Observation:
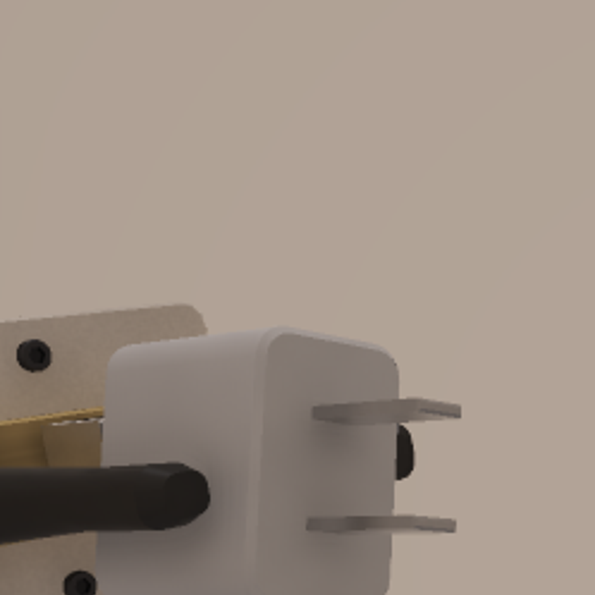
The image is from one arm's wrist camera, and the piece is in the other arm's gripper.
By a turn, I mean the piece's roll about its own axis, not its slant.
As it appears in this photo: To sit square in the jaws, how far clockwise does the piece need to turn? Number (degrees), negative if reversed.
-15.2

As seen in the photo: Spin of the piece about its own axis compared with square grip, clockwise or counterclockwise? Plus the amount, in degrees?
clockwise, 15.2°

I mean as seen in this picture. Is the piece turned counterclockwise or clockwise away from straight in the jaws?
clockwise

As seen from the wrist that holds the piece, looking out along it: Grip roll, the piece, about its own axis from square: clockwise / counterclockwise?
counterclockwise
